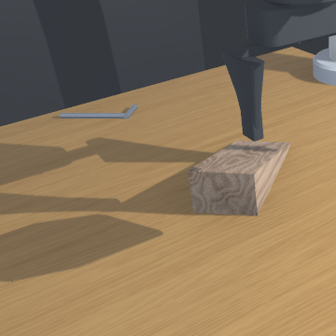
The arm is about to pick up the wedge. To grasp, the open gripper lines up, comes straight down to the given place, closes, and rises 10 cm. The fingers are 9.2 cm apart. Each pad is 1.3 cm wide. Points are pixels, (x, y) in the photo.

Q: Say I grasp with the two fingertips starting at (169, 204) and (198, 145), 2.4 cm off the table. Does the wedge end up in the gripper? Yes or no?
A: No
